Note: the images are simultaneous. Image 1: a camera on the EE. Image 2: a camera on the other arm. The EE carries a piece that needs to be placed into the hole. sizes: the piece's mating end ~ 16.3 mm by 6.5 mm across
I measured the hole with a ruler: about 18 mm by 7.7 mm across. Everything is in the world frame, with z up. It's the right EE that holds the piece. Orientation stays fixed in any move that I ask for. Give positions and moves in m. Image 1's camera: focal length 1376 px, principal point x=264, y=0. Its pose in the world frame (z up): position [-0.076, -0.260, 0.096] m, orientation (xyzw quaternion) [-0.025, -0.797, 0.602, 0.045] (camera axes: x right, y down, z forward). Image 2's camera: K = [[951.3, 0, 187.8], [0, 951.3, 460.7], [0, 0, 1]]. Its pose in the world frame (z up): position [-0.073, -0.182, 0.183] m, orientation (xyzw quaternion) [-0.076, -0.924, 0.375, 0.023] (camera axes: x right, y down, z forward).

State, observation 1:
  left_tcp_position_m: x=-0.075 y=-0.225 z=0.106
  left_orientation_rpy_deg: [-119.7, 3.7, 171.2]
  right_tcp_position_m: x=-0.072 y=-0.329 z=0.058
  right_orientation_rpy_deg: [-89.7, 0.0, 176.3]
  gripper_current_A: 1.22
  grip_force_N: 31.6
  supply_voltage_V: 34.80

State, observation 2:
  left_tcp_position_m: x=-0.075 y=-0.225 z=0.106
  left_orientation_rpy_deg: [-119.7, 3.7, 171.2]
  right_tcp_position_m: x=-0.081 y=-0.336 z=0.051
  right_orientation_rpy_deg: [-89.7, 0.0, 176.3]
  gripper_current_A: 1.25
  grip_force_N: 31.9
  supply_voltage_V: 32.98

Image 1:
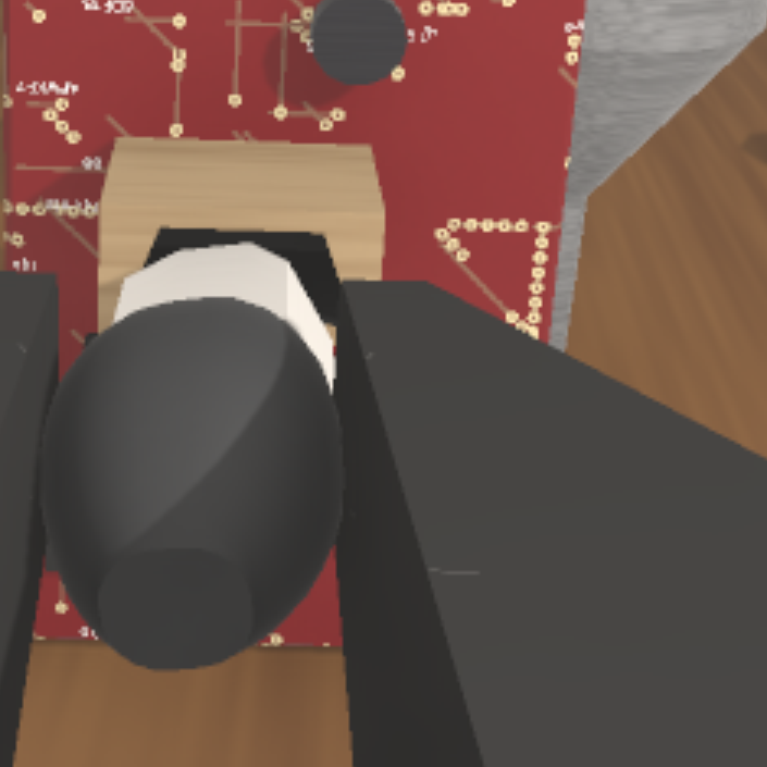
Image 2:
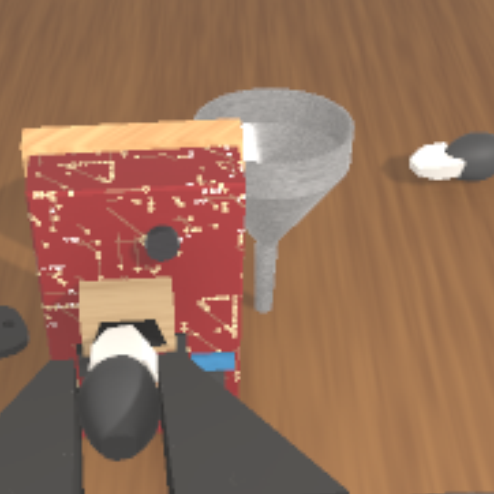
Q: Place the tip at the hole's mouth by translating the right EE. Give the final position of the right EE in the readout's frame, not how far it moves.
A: x=-0.083 y=-0.336 z=0.050

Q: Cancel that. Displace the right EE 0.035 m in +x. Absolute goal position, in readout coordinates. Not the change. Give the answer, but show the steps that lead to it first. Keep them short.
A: Now at x=-0.081 y=-0.336 z=0.051
Move by x=0.035 y=0.000 z=0.000
x: -0.081 + 0.035 = -0.046
y: -0.336 + 0.000 = -0.336
z: 0.051 + 0.000 = 0.051
=> x=-0.046 y=-0.336 z=0.051
